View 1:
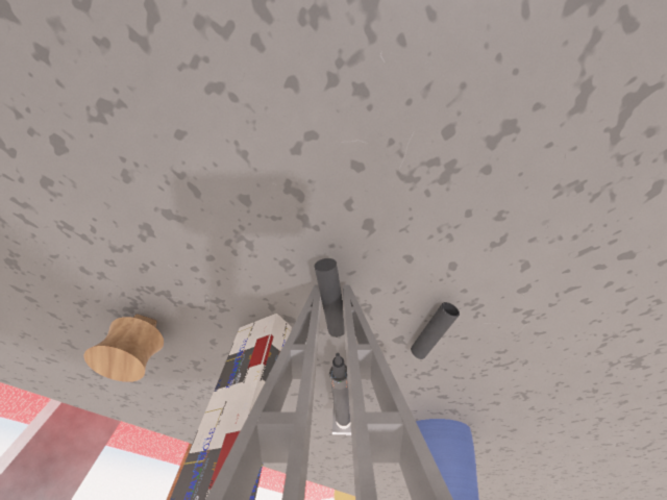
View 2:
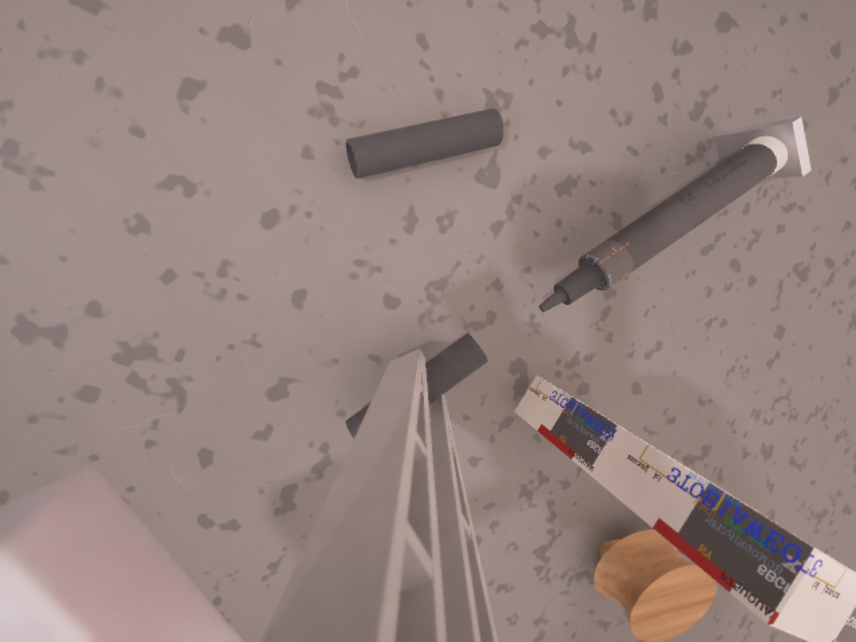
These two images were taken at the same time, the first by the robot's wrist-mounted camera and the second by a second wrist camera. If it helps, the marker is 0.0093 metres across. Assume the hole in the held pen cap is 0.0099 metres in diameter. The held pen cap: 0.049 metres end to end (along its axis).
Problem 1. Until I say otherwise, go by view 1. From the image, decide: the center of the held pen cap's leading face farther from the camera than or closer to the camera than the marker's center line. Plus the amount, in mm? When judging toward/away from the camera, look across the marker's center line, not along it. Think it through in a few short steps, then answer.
View 1: leading end at (337, 329), marker at (337, 354)
View 2: leading end at (477, 346), marker at (541, 309)
Let g be the gap along the axis, d the offset away from view 1's camera, and s the offset to the right in view 1
s ≈ 1.2 mm
In view 1 it looks 14.0 mm out along the axis: 0.51 g + 0.86 d - 0.01 s = 14.0
In view 2 it looks 24.0 mm out along the axis: 0.93 g + 0.35 d - 0.15 s = 24.0
Solving: g = 25.6 mm, d = 1.1 mm
=> farther, 1.1 mm

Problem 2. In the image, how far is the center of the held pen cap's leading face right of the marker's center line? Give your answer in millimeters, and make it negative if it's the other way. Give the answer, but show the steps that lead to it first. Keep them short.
Leading end at (337, 329), marker at (337, 354)
Gap along the axis ≈ 25.7 mm
Pushed straight on, it lands at (339, 352)
Its miss has a component of 1.8 px right
Scale that way ≈ 1.48 px/mm
Offset = 1.8 / 1.48 = 1.2 mm
=> 1.2

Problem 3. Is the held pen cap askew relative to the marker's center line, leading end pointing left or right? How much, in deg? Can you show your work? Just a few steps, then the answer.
Leading end at (337, 329)
30 mm back along its center line: (330, 292)
If it were straight, that would be at (334, 295)
The difference has a component of 3.6 px left
At about 1.83 px/mm, that's 3.6 / 1.83 = 2.0 mm
Its rear end leans asin(2.0 / 30) = 4° that way, so its leading end points right
=> right, 4°

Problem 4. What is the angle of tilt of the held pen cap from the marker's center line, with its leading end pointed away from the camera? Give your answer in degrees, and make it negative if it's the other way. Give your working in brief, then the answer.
If it were straight, the held pen cap would be seen about 36° from end-on
It's seen about 41° from end-on
Its rear end leans 41 - 36 = 5° farther from the camera, so its leading end points closer to the camera
=> -5
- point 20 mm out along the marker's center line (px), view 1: (336, 336)
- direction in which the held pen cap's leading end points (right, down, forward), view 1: [0.13, 0.84, 0.52]
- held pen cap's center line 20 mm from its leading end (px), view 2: (429, 382)
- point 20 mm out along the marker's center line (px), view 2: (494, 341)
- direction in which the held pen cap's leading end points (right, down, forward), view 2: [0.81, -0.58, 0.06]
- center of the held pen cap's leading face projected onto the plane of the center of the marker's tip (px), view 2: (538, 305)

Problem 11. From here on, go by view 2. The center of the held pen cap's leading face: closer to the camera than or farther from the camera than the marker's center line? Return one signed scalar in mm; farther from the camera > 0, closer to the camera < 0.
0.5

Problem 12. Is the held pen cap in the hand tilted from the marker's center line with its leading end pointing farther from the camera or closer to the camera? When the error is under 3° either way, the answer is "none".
closer

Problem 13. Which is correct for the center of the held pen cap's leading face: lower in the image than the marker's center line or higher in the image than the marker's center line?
higher

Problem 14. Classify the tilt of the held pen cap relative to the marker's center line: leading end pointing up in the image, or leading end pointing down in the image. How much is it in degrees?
up, 2°

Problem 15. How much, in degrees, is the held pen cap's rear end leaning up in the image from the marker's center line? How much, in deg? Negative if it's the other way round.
-2
